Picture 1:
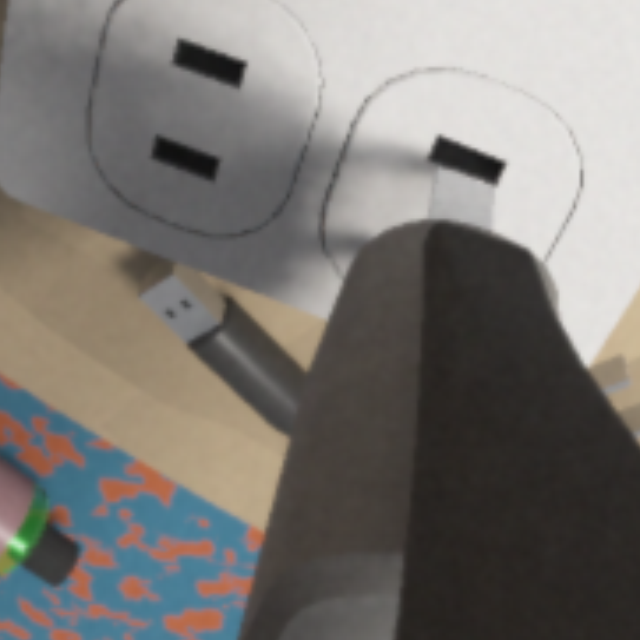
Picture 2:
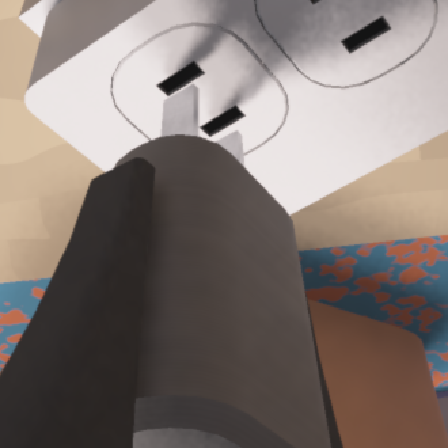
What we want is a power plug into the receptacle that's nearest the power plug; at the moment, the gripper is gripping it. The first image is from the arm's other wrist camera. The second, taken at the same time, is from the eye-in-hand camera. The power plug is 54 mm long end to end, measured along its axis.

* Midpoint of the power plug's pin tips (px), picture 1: (443, 226)
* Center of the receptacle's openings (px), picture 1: (446, 207)
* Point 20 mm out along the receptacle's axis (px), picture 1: (422, 314)
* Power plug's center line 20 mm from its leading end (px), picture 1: (425, 354)
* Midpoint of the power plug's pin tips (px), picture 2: (203, 116)
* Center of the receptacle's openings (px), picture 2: (202, 100)
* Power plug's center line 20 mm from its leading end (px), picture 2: (204, 209)
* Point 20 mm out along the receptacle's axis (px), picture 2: (213, 188)
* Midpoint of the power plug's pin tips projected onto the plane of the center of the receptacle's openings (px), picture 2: (201, 101)
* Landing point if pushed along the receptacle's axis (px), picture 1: (447, 207)
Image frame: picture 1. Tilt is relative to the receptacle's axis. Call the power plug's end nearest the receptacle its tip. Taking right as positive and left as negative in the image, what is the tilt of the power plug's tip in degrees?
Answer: -2°
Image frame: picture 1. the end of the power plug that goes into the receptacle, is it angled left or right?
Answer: left
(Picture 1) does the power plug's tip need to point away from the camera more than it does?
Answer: yes
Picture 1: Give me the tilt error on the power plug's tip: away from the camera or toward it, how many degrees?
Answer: Toward the camera, 4°
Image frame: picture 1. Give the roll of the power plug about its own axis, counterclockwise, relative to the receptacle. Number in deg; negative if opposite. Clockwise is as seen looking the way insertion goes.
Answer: 0
